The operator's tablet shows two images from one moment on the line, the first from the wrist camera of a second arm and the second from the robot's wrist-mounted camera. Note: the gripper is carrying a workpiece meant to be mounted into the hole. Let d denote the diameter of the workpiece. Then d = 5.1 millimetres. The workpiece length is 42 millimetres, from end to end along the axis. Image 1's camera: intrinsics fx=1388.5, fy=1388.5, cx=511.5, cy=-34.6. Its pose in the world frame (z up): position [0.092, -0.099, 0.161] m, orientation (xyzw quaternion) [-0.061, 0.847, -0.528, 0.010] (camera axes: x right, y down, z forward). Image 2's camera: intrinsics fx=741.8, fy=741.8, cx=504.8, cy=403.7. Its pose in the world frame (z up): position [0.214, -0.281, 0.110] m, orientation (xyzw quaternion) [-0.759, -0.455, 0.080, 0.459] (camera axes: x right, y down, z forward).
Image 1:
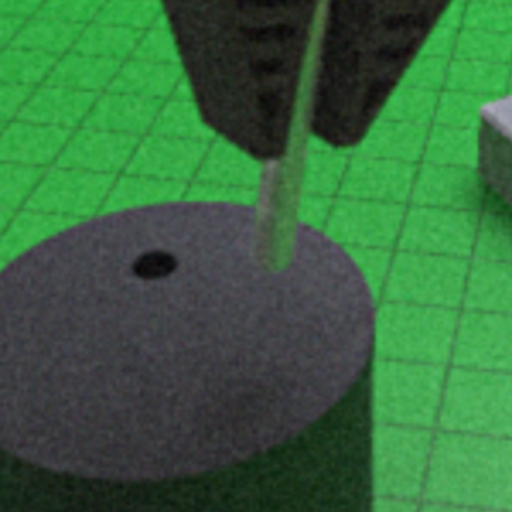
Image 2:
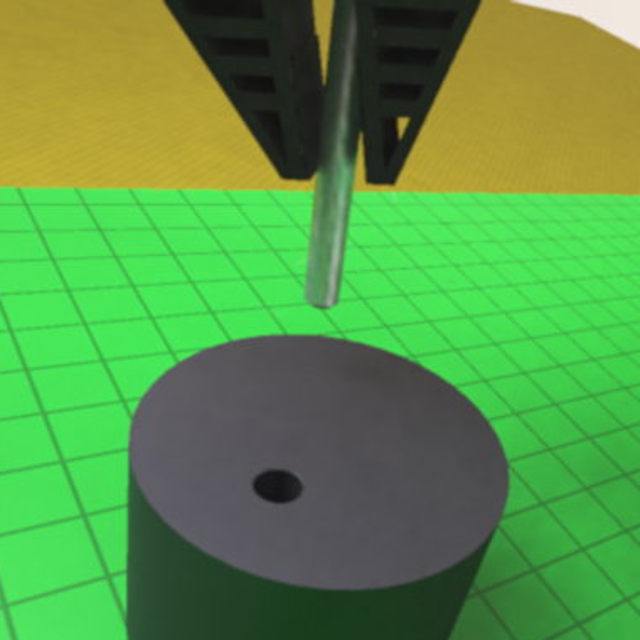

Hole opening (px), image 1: (154, 264)
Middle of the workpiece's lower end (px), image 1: (270, 261)
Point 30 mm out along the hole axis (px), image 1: (139, 74)
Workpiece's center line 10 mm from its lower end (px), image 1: (279, 196)
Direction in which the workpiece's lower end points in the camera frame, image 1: [-0.18, 0.87, 0.46]
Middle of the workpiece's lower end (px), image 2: (320, 303)
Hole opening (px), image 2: (278, 484)
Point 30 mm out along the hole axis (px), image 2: (313, 286)
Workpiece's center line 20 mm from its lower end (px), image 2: (336, 165)
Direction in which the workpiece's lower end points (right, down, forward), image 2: [-0.22, 0.85, 0.48]
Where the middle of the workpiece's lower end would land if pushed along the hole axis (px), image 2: (307, 377)
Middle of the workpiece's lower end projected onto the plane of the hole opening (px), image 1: (273, 347)

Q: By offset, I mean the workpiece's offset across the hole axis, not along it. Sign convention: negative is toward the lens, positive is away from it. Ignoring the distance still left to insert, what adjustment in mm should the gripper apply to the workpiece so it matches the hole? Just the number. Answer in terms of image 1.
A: 19.3

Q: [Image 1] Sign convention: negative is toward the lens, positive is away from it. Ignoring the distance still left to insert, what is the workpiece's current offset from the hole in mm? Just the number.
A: -19.3

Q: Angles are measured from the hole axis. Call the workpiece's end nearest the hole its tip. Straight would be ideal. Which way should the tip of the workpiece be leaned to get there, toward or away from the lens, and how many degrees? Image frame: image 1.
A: Toward the lens, 3°

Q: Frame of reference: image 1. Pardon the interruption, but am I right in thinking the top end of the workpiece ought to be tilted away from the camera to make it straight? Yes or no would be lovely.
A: Yes

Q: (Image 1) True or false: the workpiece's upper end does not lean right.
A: false

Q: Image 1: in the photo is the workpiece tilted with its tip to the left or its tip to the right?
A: left

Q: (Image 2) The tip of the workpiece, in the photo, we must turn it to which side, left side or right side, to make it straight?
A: left

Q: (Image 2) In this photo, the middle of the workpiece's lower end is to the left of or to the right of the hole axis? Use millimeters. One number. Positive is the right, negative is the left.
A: +1.2

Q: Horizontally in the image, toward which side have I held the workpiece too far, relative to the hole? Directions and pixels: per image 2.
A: The right.
